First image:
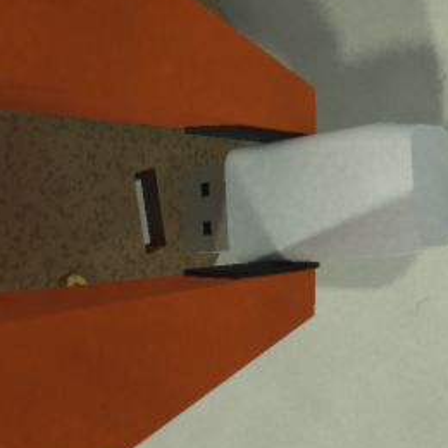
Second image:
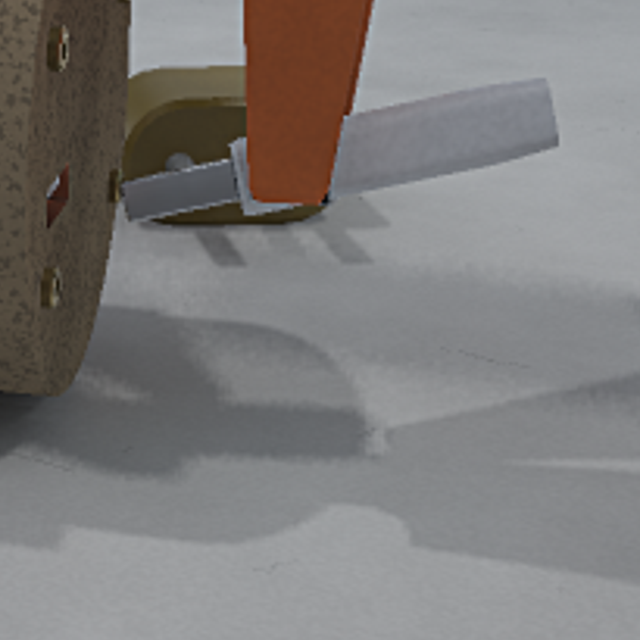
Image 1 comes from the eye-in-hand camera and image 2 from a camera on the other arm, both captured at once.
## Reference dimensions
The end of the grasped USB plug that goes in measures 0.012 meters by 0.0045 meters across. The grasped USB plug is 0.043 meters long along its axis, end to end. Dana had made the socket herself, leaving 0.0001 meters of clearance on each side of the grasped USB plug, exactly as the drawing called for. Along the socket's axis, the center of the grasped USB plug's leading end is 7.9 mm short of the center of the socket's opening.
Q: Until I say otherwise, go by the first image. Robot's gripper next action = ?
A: Tilt the grasped USB plug's tail end 4 degrees toward the bottom of the picture and 16 degrees further from the camera, pivoting on its tip. Roll it 13 degrees anticlockwise, as seen from its tail end. Then slide it straight in.

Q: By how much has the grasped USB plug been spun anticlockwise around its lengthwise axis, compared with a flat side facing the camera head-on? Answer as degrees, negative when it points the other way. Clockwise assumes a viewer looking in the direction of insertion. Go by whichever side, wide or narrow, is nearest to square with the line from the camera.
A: -4
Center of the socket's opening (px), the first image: (150, 210)
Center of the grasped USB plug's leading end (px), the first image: (194, 211)
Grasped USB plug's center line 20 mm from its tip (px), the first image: (289, 200)
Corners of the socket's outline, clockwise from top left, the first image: (133, 173), (154, 166), (166, 246), (146, 255)
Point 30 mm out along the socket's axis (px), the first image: (330, 212)
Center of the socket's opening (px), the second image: (58, 196)
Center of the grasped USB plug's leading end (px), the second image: (127, 201)
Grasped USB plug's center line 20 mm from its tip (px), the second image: (313, 161)
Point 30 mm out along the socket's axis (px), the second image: (336, 213)
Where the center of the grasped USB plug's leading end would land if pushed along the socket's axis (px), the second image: (58, 197)
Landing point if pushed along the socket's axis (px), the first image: (151, 211)
